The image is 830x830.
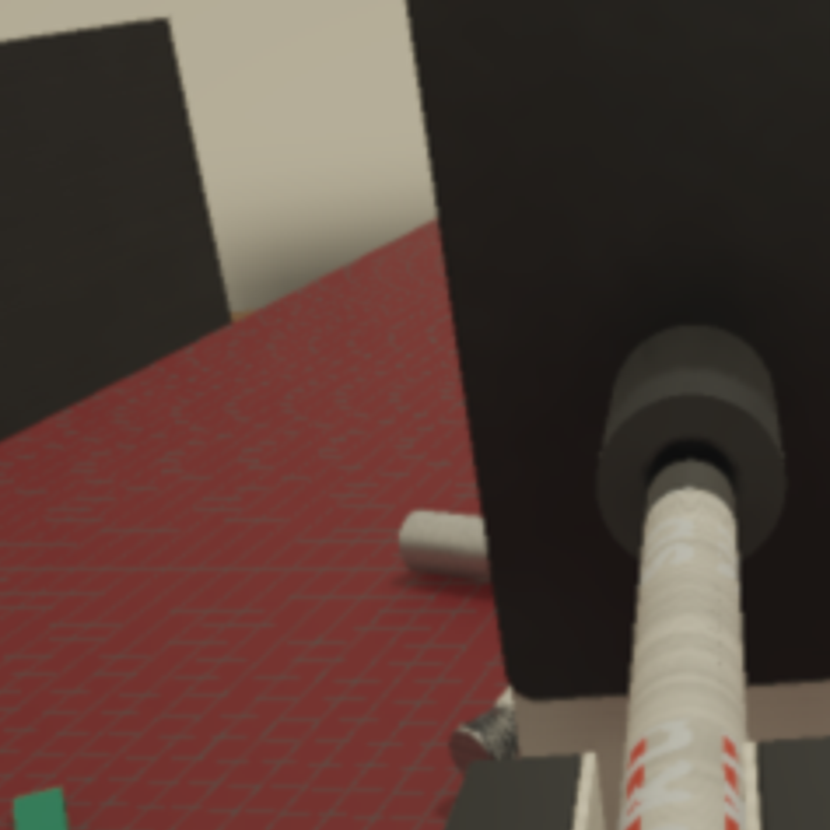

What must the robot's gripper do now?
It's lined up and straight, so slide it straight in.
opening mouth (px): [690, 486]
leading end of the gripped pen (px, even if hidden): [690, 499]
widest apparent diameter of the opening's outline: 92 px
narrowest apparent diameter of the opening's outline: 88 px
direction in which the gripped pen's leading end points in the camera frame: [0.05, -0.45, 0.89]
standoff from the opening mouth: 4.3 mm
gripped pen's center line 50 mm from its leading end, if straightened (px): [684, 695]
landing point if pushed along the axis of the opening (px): [690, 486]
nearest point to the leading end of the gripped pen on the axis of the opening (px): [690, 499]
